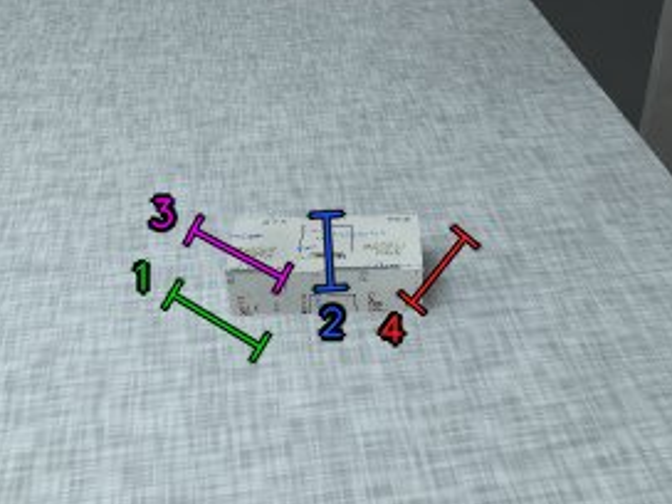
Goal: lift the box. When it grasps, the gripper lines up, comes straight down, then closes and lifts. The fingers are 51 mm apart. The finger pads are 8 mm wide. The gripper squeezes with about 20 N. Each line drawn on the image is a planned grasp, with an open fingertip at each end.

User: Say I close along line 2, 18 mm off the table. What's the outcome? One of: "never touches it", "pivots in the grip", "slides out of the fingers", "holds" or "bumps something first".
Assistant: holds
